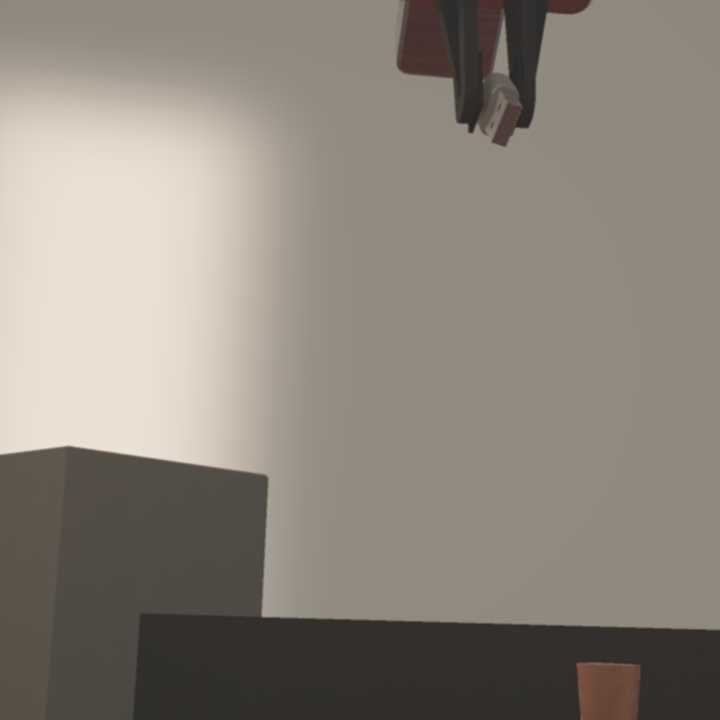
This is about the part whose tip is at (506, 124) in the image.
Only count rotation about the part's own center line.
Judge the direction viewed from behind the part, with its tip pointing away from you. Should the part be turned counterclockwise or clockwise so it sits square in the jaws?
clockwise
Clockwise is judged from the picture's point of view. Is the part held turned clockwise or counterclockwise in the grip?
clockwise
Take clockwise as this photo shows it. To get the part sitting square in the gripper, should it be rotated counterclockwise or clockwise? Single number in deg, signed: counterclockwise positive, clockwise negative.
14
